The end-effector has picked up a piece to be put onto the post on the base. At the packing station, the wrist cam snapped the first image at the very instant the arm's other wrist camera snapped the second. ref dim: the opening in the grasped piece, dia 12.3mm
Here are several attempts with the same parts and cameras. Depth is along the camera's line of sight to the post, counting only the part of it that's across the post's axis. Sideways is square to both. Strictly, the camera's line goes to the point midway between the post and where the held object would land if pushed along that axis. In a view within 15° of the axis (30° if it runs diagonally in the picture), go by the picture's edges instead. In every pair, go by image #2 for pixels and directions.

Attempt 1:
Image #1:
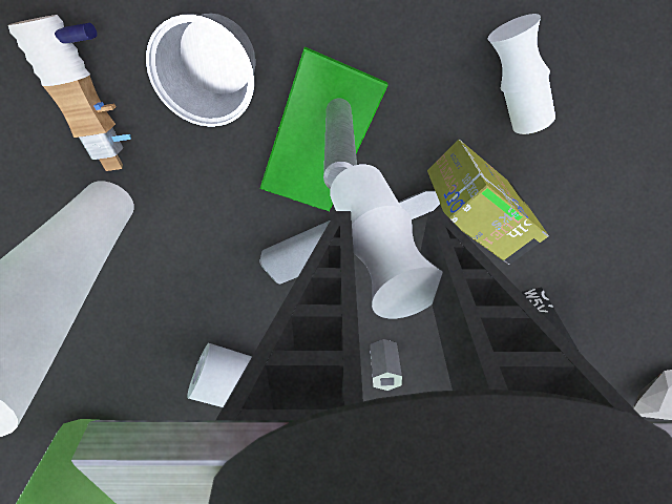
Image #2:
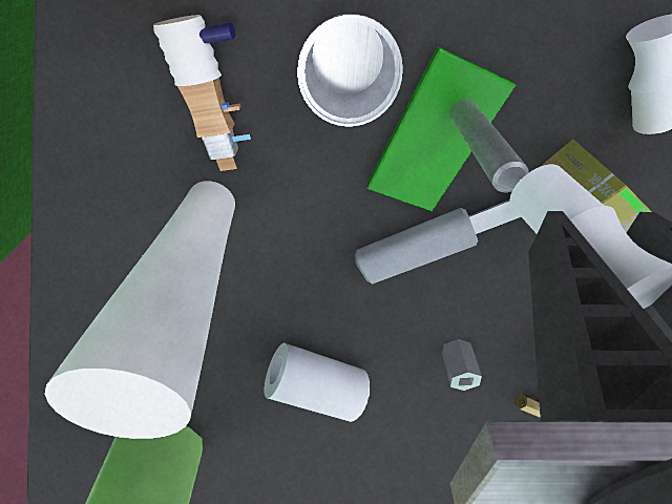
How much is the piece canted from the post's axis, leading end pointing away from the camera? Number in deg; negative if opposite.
-15.2

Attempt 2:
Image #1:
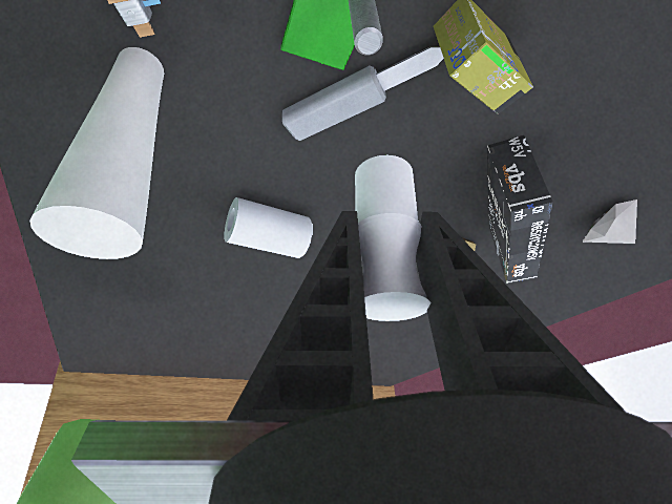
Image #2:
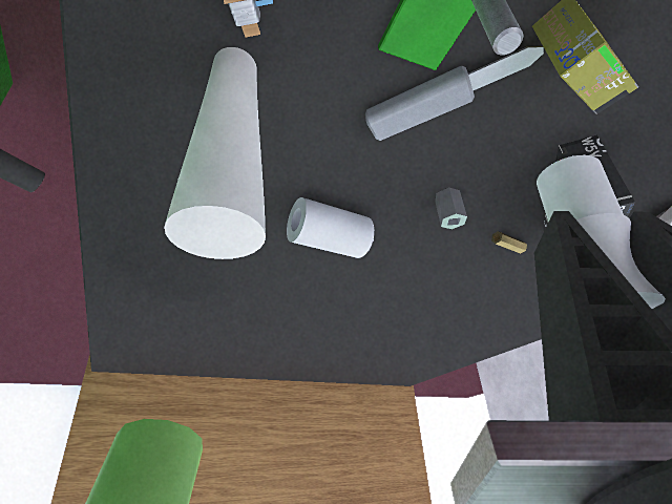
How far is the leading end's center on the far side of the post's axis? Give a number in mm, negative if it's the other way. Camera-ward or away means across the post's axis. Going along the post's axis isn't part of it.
-3.3

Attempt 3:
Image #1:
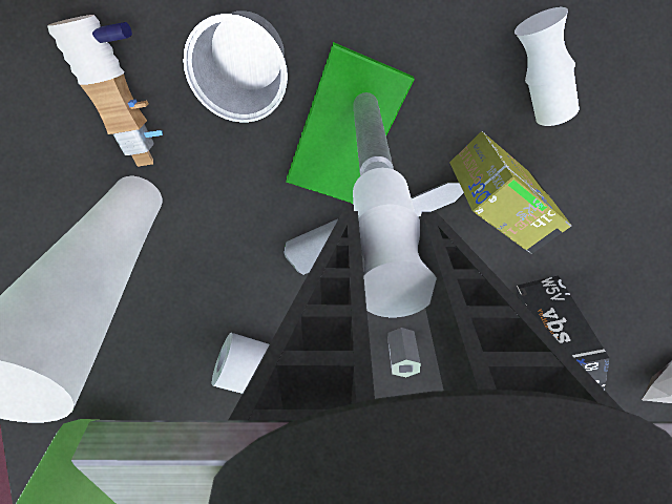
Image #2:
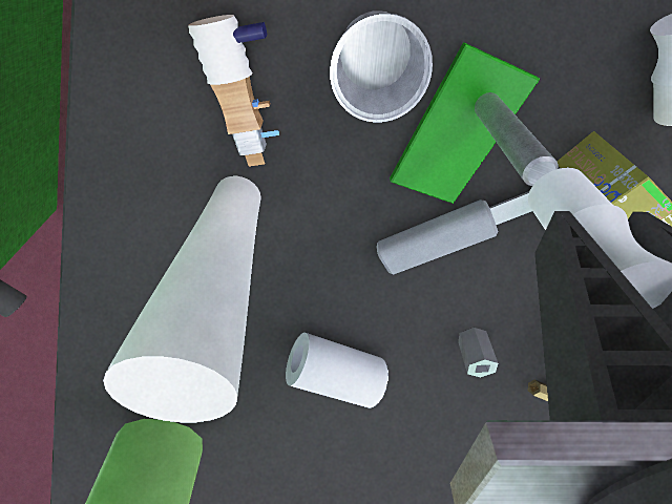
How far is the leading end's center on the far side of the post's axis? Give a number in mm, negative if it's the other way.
0.0
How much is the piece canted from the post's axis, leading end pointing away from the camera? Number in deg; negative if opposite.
0.0
